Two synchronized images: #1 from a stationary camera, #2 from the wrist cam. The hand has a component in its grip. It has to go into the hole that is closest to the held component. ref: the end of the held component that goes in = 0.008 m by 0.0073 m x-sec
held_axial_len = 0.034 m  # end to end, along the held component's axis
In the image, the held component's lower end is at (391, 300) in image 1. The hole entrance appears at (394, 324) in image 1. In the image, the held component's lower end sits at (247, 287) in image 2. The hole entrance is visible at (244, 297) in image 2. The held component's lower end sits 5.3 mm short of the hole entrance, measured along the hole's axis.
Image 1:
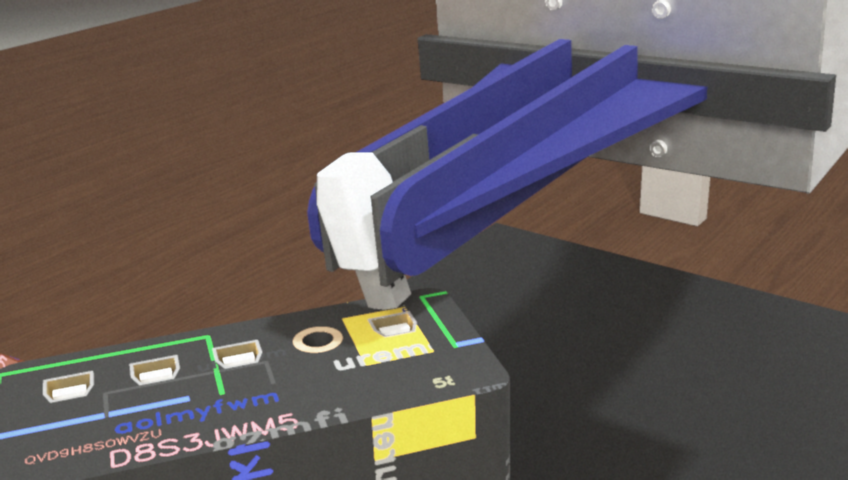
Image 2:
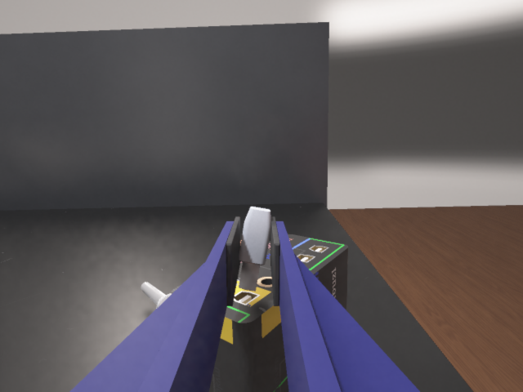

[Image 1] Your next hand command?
Swing the component's top 14° to the right, pivoting on its tip. Turn it 37° clockwise, as seen from its top. Move the component 1.9 mm nearer to the camera. Then push it straight in.
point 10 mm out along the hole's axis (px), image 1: (392, 285)
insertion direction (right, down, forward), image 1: [0.04, 0.91, 0.42]
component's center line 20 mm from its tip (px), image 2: (254, 241)
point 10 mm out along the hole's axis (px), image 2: (243, 275)
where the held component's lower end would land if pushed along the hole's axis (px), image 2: (247, 298)
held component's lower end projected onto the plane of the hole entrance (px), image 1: (392, 320)
